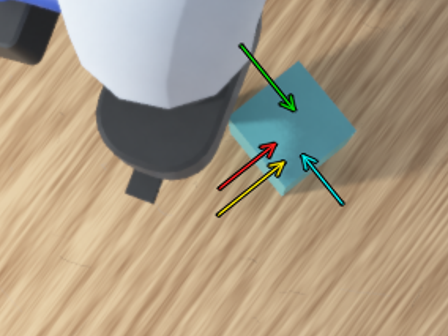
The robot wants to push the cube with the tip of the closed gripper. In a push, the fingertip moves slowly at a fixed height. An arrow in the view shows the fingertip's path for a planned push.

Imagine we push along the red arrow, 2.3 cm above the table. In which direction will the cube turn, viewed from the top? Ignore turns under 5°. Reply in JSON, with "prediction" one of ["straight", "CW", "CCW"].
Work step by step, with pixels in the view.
The push goes from (219, 188) to (274, 144).
In the view, it goes mostly right.
The center of mass is at (289, 131).
The push's line passes through the center of mass.
Pushing right, through the center of mass, slides it with almost no turn.
Answer: {"prediction": "straight"}
